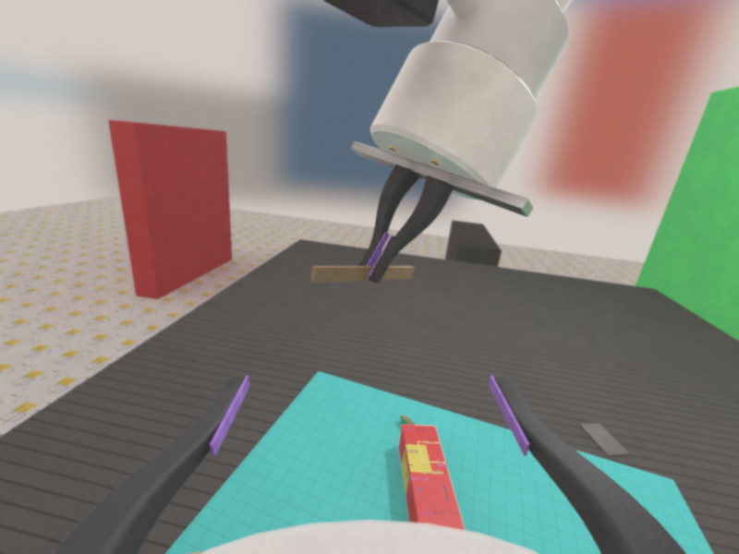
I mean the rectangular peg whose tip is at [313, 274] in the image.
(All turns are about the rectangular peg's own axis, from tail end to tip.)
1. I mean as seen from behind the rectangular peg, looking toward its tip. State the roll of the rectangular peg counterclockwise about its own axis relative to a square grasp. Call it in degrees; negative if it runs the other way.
-8.1
